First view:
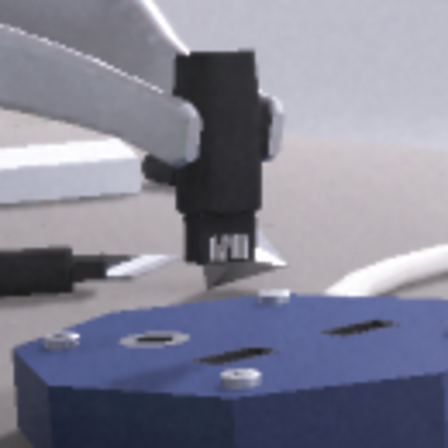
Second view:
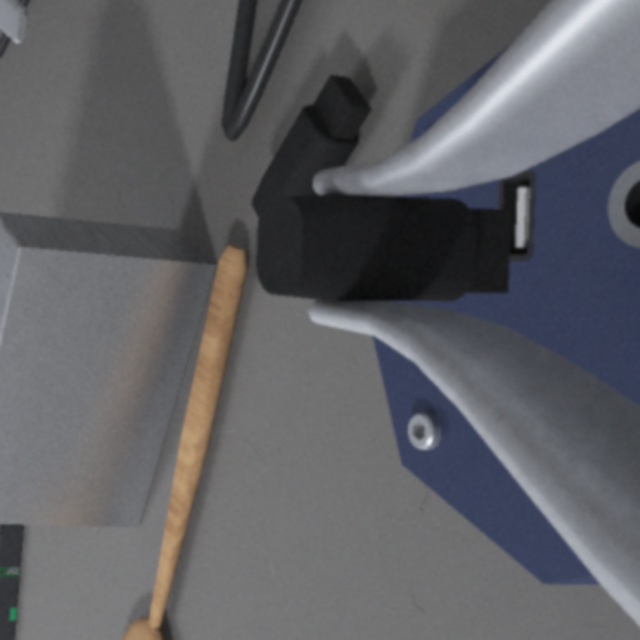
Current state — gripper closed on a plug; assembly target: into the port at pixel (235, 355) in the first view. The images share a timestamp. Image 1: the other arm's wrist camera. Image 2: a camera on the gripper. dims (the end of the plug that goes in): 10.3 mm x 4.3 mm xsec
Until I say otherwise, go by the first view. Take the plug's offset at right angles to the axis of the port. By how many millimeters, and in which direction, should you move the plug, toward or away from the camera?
11.7 mm toward the camera

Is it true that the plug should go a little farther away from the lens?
No

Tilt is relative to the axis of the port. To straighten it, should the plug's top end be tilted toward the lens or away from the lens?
Toward the lens, 4 degrees.

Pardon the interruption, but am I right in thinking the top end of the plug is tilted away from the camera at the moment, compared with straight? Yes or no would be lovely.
Yes

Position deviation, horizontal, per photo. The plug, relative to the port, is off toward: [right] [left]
Left

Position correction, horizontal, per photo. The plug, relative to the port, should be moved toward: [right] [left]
Right

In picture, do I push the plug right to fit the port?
Yes

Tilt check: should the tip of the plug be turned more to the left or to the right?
right

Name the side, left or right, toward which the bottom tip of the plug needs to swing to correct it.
right

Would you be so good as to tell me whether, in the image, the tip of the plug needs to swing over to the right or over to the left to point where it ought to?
It needs to swing 2° over to the right.
